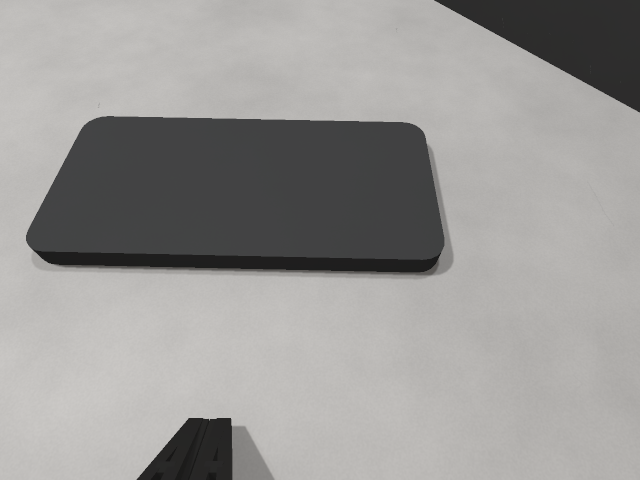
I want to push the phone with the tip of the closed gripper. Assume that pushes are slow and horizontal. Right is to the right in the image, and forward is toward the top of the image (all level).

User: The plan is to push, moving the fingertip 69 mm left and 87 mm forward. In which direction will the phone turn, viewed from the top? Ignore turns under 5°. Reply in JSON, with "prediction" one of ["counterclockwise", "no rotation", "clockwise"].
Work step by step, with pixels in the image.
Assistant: The push goes from (210, 423) to (75, 196).
In the image, it goes mostly up.
The center of mass is at (246, 186).
The push's line passes left of the center of mass.
Pushing up, left of the center of mass, turns it clockwise.
Answer: {"prediction": "clockwise"}
